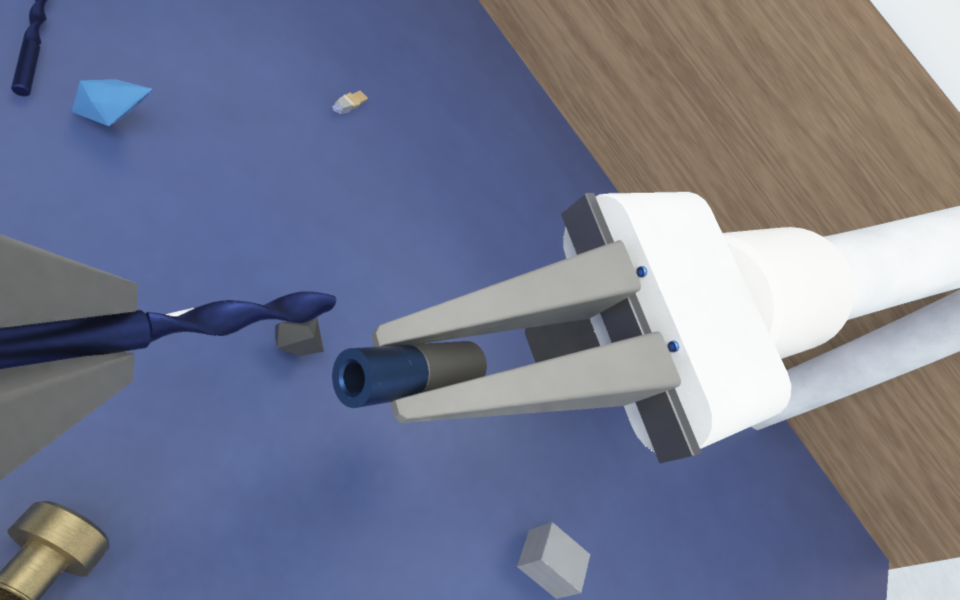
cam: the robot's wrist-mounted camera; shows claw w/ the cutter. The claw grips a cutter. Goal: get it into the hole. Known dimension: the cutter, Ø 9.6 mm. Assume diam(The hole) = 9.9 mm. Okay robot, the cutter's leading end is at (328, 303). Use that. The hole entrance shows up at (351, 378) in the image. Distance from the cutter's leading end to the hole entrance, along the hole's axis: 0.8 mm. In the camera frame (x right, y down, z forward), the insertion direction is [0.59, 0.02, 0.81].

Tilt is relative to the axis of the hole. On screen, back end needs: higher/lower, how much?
Higher, 7°

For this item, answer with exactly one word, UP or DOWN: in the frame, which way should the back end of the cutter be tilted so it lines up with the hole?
UP

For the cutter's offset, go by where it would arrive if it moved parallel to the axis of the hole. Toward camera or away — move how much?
8.6 mm toward the camera.

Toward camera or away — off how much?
8.6 mm away from the camera.

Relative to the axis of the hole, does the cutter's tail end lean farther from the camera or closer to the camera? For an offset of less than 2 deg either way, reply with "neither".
farther

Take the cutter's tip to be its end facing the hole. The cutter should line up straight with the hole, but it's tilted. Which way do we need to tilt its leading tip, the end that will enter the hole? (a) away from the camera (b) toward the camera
a

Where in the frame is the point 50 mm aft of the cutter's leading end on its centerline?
(159, 326)

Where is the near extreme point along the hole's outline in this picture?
(362, 378)

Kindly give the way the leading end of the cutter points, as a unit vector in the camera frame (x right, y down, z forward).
[0.66, -0.11, 0.74]

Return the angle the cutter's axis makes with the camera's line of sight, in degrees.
56 deg

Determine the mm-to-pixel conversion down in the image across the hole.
3.3

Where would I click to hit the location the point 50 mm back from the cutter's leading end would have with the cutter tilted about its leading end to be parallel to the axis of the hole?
(166, 301)

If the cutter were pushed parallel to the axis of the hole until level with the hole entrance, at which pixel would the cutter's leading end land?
(330, 303)
